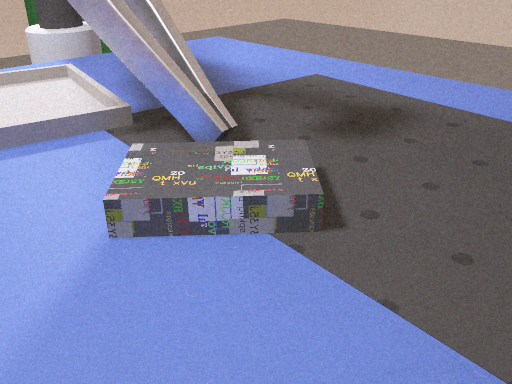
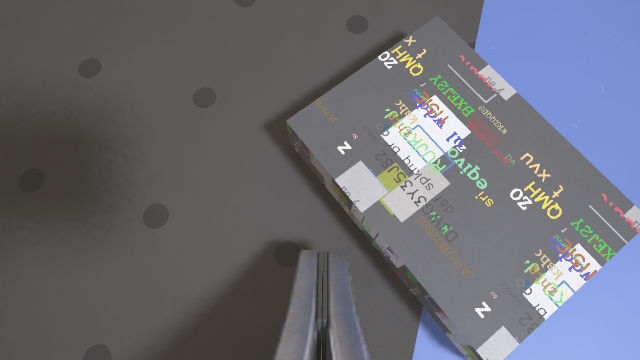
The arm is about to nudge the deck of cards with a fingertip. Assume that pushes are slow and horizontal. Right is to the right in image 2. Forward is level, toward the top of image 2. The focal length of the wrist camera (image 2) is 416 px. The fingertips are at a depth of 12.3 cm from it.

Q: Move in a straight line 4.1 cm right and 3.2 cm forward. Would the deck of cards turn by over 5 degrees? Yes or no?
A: No
